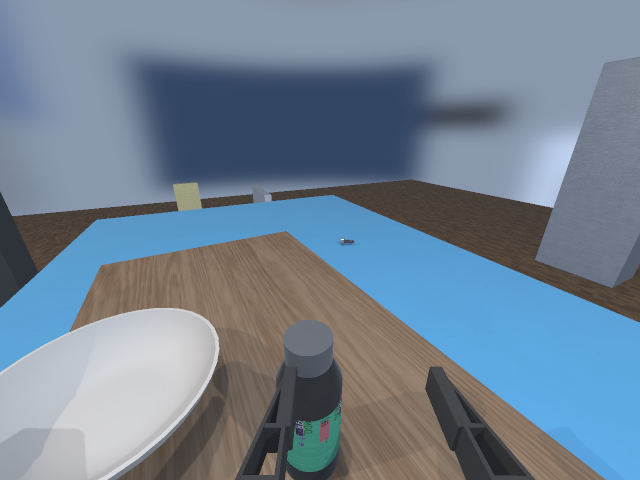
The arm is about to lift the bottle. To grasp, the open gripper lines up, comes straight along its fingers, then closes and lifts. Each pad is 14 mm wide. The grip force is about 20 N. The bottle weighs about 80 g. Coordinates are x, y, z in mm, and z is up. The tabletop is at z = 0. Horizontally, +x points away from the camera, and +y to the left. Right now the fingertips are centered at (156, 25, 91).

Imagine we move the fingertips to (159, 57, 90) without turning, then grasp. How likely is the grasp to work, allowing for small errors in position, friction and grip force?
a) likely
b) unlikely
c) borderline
b

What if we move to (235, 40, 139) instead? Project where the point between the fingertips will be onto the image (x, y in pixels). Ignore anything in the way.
(328, 236)

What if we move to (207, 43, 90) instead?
(325, 316)

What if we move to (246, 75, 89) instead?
(286, 287)

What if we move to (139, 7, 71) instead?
(401, 438)
